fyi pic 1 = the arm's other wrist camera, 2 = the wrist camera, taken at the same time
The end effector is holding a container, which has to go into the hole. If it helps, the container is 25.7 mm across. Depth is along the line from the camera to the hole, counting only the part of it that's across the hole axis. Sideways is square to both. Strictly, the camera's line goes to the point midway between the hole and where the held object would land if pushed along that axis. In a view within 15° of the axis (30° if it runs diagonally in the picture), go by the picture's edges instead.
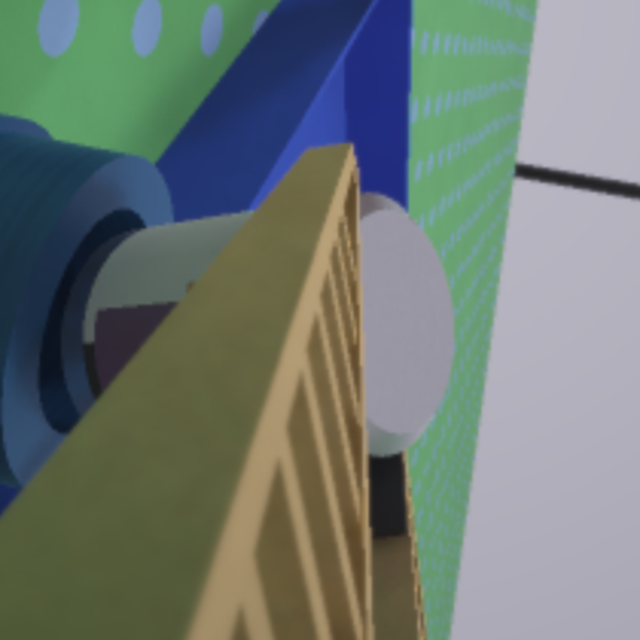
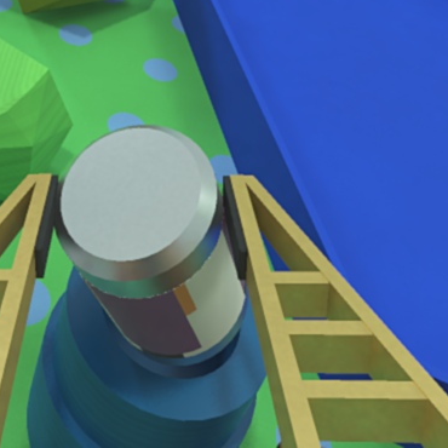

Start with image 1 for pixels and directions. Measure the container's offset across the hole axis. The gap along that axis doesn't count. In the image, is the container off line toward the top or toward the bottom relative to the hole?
Toward the bottom
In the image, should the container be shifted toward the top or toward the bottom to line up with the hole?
Toward the top
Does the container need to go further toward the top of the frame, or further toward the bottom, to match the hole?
Further toward the top
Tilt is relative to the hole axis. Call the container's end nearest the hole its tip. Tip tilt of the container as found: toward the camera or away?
As found, the tip is tilted 27° away from the camera.
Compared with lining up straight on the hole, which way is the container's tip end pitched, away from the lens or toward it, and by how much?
Away from the lens, 27°
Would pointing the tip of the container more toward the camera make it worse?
No
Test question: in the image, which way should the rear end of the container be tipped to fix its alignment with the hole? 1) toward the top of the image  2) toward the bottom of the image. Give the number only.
2
